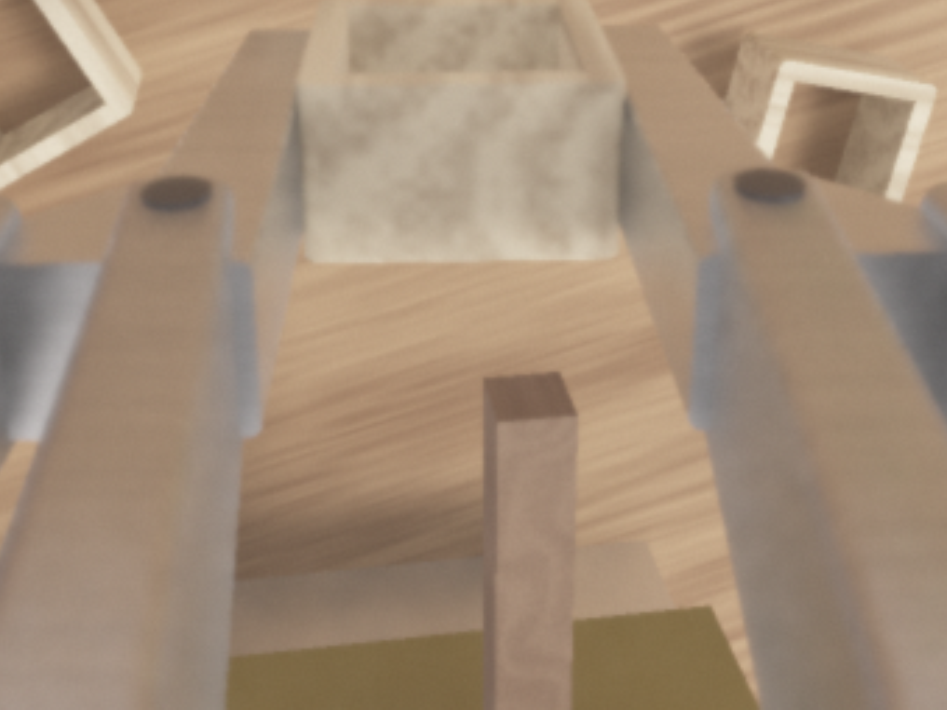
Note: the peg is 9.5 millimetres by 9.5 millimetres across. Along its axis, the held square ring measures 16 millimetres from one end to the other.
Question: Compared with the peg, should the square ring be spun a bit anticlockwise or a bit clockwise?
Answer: anticlockwise
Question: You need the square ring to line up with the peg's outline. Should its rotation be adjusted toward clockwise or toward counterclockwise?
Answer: It should be adjusted toward counterclockwise.
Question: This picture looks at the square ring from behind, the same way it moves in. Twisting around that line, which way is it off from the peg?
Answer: Clockwise.
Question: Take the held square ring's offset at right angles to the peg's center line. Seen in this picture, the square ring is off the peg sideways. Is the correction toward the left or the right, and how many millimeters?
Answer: Toward the right, 7.8 mm
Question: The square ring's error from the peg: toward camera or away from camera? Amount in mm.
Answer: Toward camera, 19.2 mm.
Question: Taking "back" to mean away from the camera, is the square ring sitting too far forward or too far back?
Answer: too far forward
